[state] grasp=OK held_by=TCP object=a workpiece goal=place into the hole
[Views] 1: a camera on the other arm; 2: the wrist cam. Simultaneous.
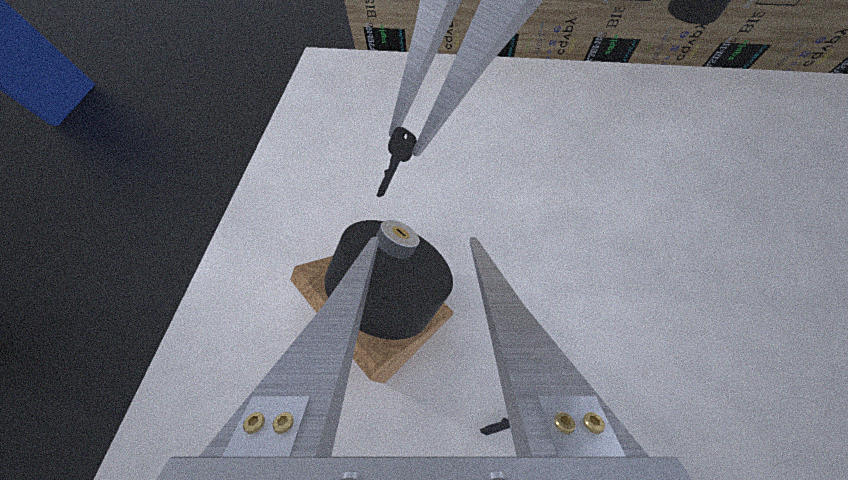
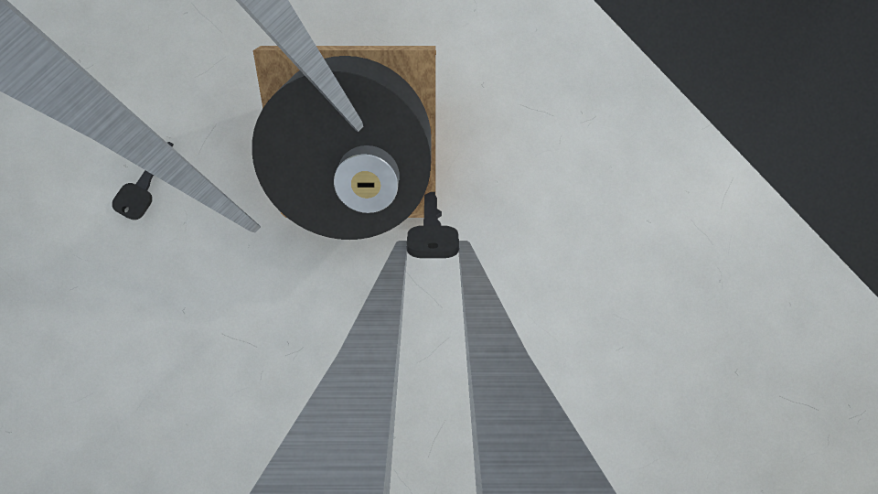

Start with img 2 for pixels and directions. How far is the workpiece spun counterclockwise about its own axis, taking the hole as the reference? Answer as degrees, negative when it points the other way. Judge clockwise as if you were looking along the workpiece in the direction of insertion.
0
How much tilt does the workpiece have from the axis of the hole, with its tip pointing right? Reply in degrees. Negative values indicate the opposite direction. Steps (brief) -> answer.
Tip at (432, 193)
30 mm back along its center line: (432, 227)
If it were straight, that would be at (432, 227)
The difference has a component of 0.0 px left
At about 2.65 px/mm, that's 0.0 / 2.65 = 0.0 mm
Its rear end leans asin(0.0 / 30) = 0° that way
Answer: 0
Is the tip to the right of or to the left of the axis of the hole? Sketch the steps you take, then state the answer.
Tip at (432, 193), hole at (365, 184)
Gap along the axis ≈ 8.6 mm
Pushed straight in, it lands at (432, 185)
Its miss has a component of 66.5 px right
Scale that way ≈ 2.28 px/mm
Offset = 66.5 / 2.28 = 29.2 mm
Answer: right
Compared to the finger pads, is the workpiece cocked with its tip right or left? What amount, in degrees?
0 degrees
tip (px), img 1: (378, 196)
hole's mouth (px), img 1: (400, 232)
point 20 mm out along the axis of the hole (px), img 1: (413, 208)
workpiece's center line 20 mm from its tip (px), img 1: (389, 171)
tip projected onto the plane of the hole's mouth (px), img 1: (373, 206)
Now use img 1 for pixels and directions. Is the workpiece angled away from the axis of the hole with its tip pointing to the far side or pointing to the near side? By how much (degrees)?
0 degrees
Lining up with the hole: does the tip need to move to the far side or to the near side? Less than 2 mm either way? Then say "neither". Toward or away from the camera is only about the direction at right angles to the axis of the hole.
near side
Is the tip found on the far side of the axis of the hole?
yes
